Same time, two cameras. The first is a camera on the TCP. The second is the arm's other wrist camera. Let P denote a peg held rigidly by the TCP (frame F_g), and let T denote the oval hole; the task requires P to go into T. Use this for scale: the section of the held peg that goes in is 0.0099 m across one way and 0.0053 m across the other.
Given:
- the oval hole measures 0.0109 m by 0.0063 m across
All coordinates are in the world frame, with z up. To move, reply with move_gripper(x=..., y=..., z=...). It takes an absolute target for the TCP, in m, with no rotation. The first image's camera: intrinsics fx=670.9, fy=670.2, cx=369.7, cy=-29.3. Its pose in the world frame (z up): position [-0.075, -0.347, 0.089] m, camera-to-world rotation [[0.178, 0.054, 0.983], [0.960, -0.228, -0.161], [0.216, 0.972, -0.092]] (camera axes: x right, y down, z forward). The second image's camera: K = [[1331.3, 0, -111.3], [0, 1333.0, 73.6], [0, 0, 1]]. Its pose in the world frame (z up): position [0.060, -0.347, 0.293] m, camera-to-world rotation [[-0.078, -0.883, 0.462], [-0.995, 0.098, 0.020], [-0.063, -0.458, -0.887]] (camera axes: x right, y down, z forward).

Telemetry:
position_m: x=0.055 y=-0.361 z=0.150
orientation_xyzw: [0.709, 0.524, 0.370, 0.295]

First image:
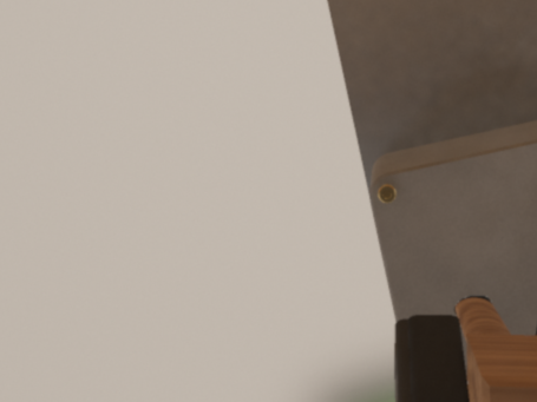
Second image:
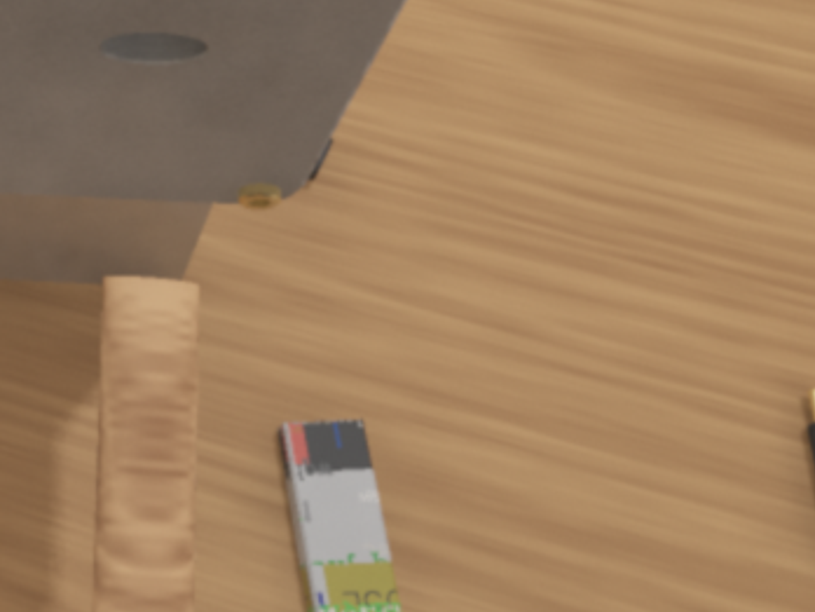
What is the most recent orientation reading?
[0.709, 0.524, 0.370, 0.295]
